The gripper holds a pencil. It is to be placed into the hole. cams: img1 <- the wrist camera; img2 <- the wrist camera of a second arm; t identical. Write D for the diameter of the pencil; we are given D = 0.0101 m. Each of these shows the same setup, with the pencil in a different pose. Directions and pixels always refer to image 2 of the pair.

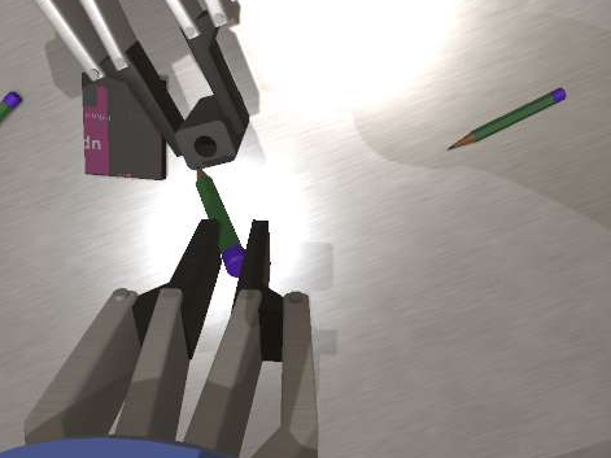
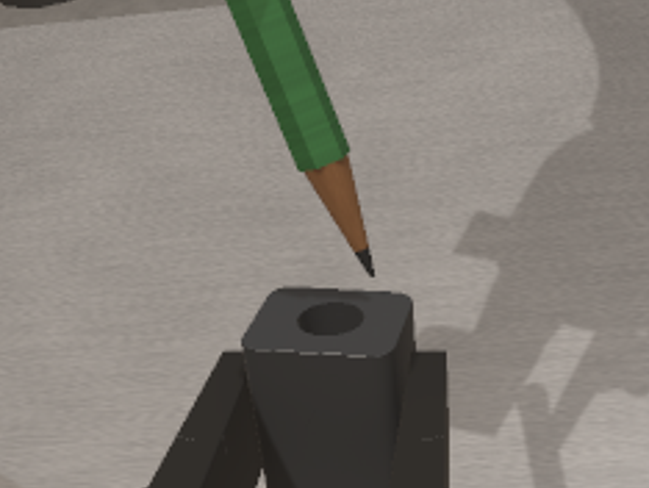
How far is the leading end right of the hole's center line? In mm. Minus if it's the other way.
8
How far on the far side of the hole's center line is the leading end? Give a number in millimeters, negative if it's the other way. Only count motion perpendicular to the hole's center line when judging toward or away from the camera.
5
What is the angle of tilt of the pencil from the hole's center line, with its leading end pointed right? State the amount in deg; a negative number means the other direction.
17
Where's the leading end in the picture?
(372, 276)
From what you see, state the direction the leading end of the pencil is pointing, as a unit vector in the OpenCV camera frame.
[0.32, 0.85, 0.41]
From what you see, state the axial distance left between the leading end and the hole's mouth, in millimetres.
5 mm

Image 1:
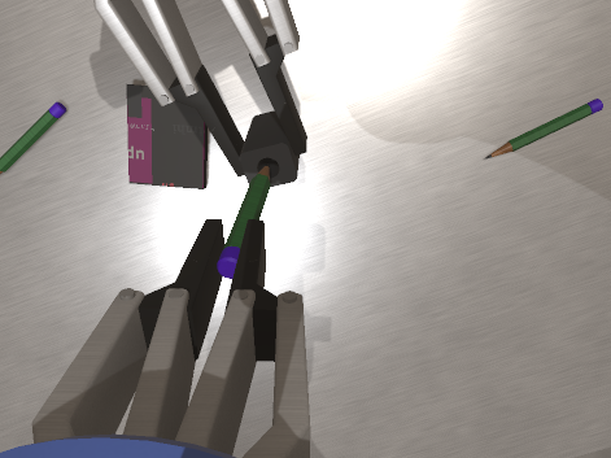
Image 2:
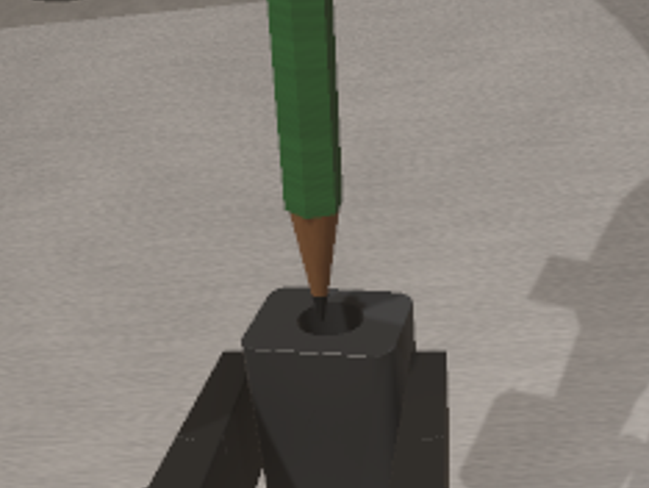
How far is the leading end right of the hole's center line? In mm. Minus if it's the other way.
-2
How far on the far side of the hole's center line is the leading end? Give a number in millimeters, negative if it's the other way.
-2
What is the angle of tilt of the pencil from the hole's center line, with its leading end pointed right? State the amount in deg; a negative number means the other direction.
-3
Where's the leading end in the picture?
(321, 319)
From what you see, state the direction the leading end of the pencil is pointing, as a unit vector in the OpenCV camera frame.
[-0.05, 0.80, 0.60]
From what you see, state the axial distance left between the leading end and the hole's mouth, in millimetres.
1 mm

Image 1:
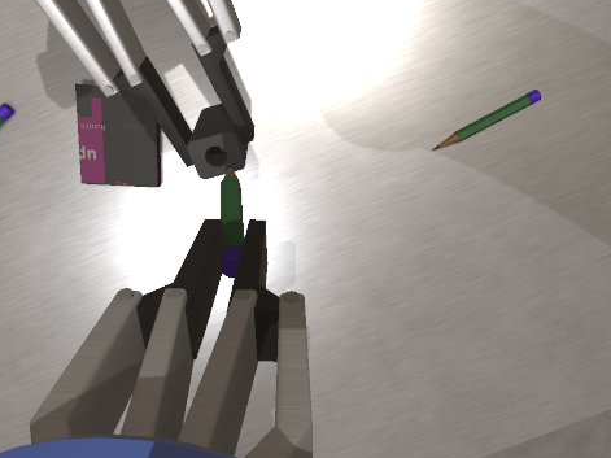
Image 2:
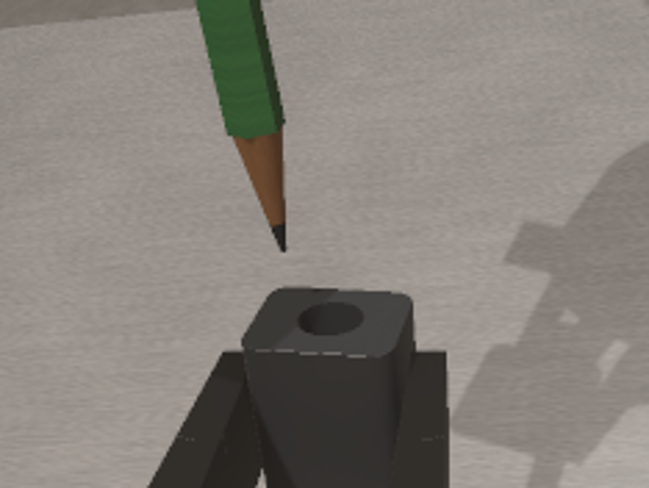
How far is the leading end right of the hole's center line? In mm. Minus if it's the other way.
-7
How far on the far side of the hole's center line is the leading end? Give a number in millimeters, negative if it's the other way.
5
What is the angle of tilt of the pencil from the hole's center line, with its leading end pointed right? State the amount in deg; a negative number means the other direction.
4
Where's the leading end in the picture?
(283, 251)
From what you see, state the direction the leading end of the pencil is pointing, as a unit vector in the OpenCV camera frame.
[0.09, 0.84, 0.54]
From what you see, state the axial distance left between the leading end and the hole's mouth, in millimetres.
12 mm

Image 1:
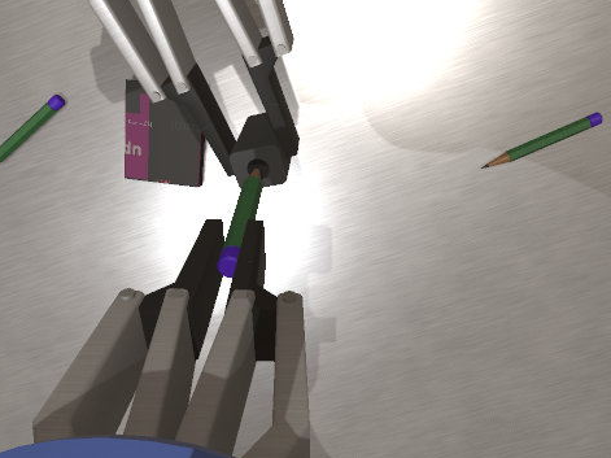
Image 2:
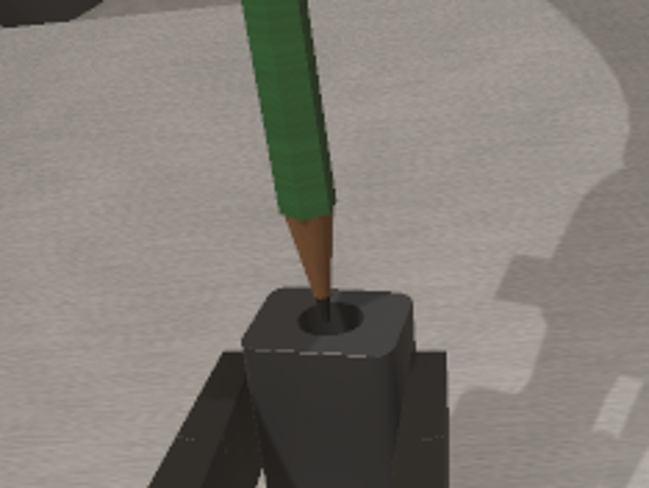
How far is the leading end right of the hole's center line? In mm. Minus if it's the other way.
-1
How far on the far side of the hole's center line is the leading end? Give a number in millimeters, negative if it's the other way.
-1
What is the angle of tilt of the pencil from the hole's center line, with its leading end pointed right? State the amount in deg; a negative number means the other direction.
2
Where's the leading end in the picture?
(326, 321)
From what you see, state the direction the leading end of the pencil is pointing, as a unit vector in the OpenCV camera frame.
[0.04, 0.81, 0.58]
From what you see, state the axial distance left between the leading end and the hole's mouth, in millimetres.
0 mm

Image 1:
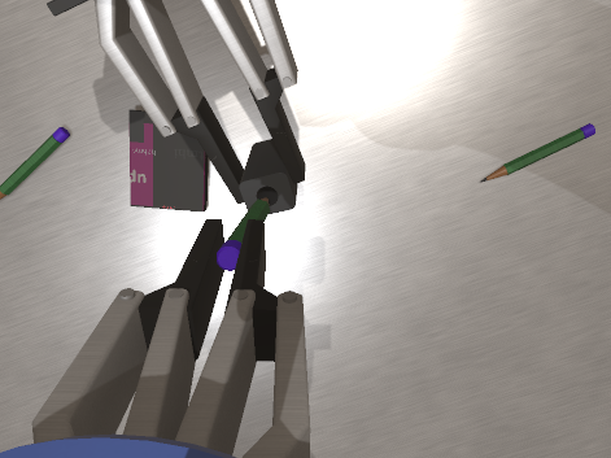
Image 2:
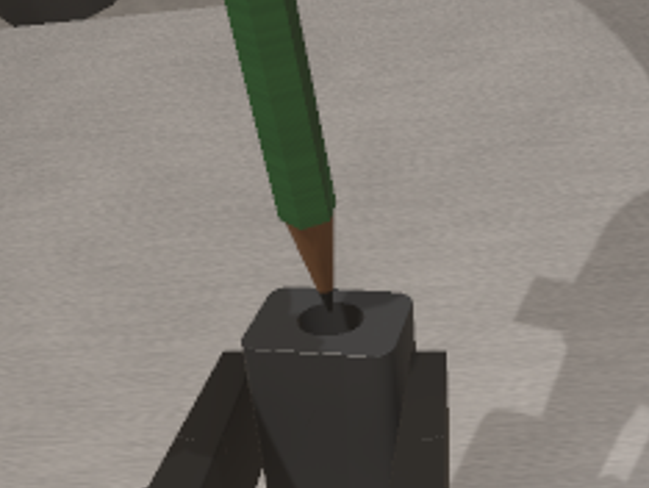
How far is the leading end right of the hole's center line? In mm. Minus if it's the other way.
0
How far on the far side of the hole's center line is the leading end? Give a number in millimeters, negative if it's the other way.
0
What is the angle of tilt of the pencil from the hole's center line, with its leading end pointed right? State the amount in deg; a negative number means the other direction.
5
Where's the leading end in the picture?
(330, 310)
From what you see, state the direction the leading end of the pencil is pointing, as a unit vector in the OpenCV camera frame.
[0.04, 0.67, 0.74]
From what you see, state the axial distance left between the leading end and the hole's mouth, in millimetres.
2 mm

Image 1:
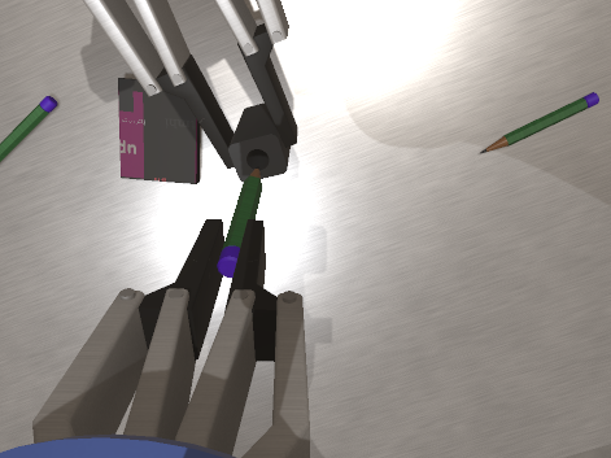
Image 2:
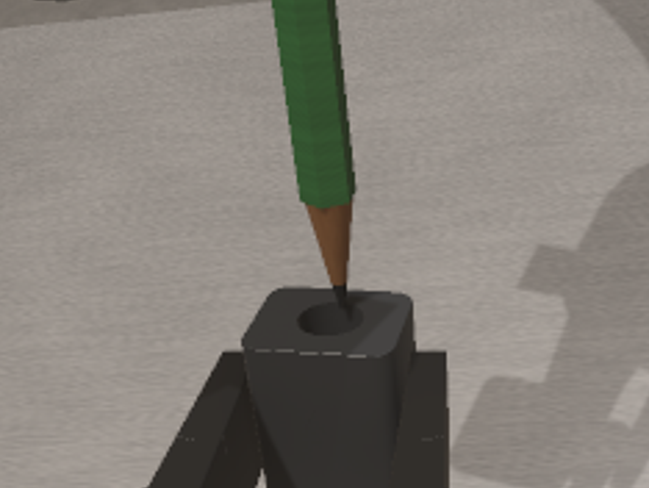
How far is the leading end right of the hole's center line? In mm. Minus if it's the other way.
2
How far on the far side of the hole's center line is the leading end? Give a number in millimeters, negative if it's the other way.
3
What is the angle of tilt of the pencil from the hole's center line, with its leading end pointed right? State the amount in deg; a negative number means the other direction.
1
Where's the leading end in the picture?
(342, 307)
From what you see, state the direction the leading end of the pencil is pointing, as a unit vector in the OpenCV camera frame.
[0.02, 0.80, 0.59]
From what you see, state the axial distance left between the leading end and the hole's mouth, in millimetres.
0 mm
